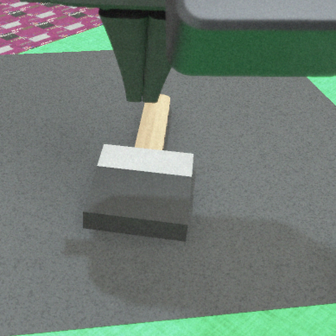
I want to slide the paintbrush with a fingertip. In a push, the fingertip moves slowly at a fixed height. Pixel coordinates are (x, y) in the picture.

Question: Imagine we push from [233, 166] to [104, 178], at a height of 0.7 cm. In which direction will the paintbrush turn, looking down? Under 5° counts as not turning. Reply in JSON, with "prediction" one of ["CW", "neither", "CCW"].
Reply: {"prediction": "CW"}
